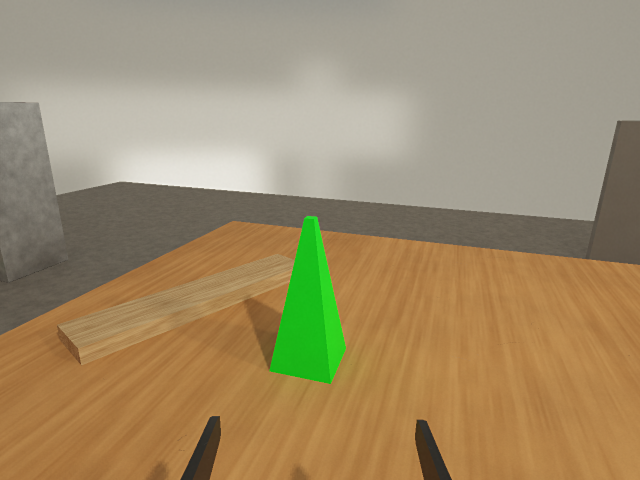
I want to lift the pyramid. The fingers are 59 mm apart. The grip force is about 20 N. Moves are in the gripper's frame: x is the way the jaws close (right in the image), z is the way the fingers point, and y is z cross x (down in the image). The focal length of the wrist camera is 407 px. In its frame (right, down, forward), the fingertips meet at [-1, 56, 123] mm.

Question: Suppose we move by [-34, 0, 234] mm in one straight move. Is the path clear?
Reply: No

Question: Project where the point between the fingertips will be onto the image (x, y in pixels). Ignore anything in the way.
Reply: [281, 220]
